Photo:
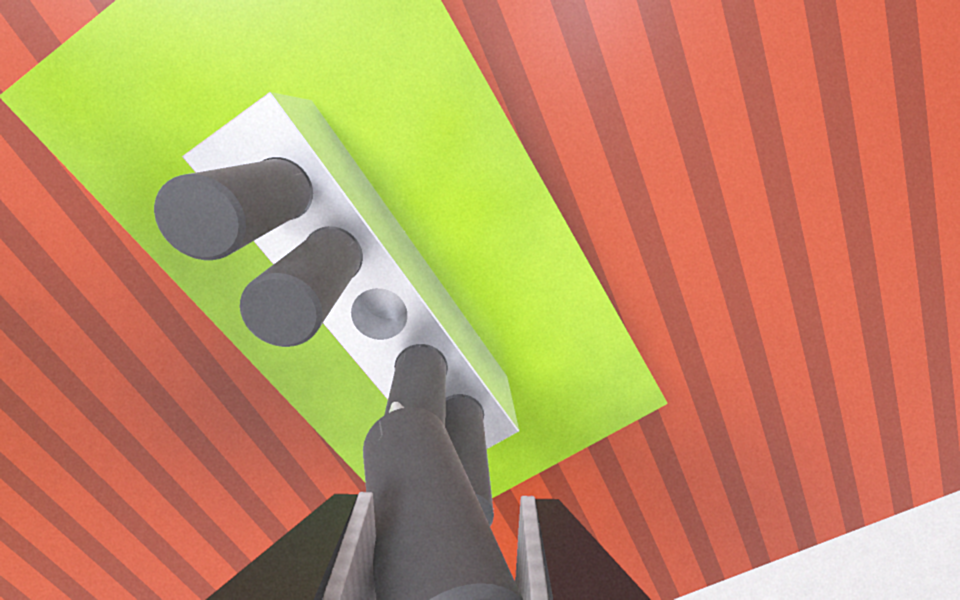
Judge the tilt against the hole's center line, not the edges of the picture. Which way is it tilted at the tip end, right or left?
left
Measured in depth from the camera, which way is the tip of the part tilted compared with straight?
Away from the camera
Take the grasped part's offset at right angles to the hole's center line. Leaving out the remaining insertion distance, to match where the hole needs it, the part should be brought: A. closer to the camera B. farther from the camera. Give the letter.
A
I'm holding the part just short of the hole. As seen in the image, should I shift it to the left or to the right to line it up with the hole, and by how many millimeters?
To the left, 11.0 mm
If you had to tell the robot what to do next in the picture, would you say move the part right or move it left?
I'd say move it left.
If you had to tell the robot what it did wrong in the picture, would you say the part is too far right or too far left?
I'd say it's too far right.
